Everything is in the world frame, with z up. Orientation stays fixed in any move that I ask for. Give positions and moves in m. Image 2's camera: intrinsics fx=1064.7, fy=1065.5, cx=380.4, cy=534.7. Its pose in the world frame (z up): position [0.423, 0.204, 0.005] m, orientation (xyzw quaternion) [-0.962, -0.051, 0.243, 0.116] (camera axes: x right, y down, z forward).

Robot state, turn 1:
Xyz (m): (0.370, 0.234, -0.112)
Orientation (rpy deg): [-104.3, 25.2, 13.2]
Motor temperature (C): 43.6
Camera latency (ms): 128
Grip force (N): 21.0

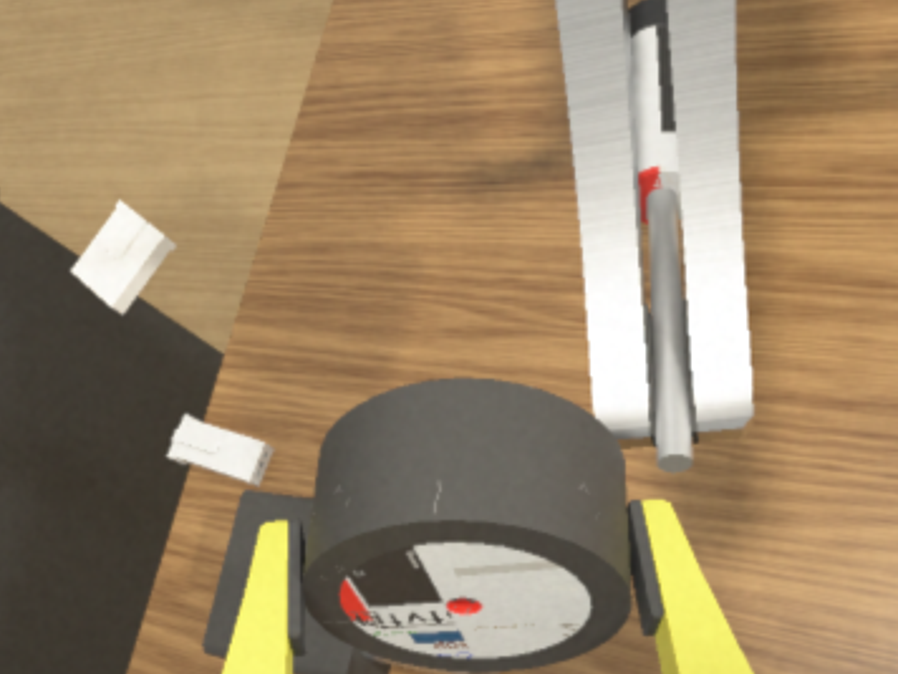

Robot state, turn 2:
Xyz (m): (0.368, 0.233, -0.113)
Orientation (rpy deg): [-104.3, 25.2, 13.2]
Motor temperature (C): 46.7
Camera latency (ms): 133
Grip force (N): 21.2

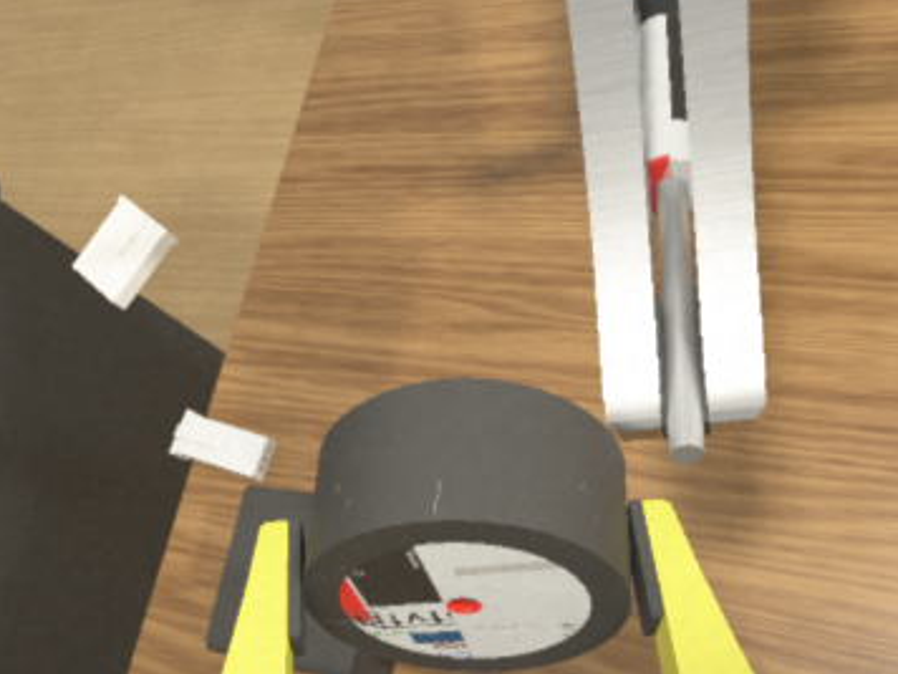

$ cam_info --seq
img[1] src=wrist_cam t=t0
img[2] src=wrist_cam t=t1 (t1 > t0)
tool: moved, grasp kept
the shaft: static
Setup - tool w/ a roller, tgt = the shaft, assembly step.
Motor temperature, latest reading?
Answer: 46.7 C

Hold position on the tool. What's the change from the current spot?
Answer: (0.000, 0.000, 0.000)

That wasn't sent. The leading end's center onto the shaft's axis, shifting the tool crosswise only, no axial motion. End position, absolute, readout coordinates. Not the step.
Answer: (0.394, 0.237, -0.119)

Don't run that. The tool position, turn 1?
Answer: (0.370, 0.234, -0.112)
